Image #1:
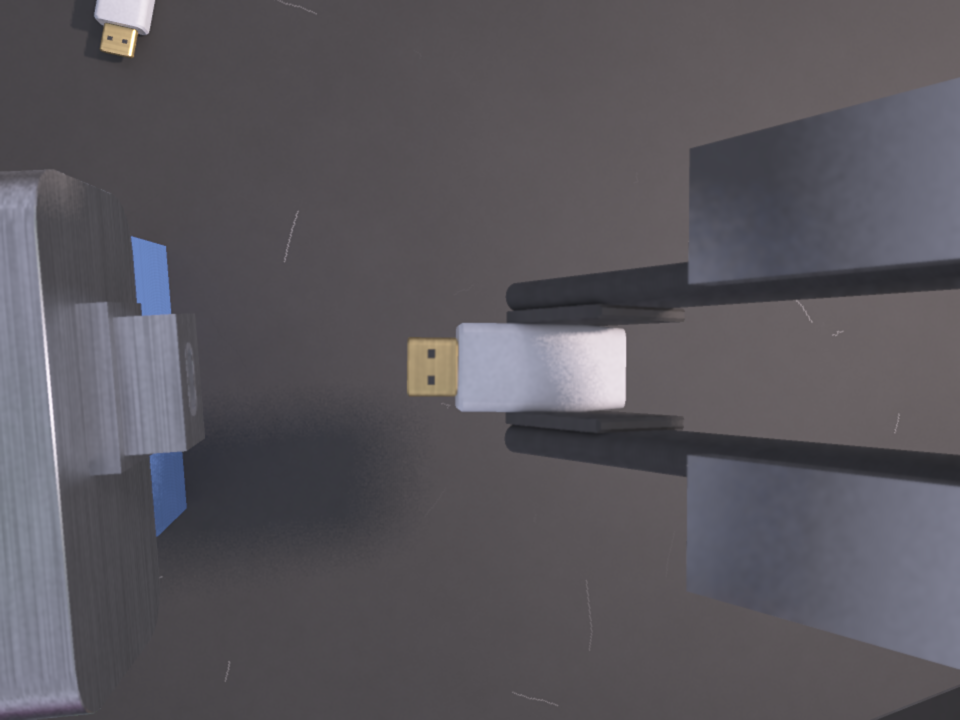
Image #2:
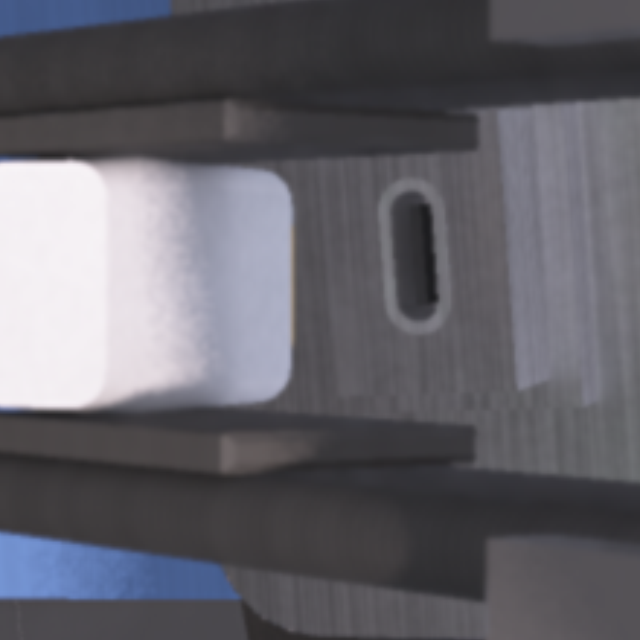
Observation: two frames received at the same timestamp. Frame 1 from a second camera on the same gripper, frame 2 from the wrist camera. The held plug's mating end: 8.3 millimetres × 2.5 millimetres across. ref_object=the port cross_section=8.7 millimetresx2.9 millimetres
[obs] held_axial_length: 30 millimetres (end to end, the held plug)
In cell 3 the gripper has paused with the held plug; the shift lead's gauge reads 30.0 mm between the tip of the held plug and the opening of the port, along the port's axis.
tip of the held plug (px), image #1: x=407, y=366
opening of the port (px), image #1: x=191, y=379
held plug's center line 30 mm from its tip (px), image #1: x=617, y=368
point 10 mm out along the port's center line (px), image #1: x=264, y=374
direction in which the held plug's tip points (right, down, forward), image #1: [-1.00, -0.01, -0.09]
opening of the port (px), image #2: x=414, y=256
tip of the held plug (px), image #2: x=274, y=285
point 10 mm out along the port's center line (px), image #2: x=363, y=266
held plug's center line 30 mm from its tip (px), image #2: x=38, y=284
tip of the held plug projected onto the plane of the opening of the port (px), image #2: x=440, y=252
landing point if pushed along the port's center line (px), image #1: x=188, y=381
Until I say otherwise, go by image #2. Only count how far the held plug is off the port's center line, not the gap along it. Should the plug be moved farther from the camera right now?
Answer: Yes
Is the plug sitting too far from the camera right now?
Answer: No
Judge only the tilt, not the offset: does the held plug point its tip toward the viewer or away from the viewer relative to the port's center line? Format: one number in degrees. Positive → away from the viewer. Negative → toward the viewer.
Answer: 1
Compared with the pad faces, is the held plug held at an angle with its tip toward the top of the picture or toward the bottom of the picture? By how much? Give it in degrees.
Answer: 0 degrees
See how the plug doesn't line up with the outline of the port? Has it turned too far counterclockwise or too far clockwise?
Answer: clockwise
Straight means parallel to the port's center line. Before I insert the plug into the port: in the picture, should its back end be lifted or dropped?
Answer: Dropped
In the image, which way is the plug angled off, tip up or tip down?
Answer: Tip down
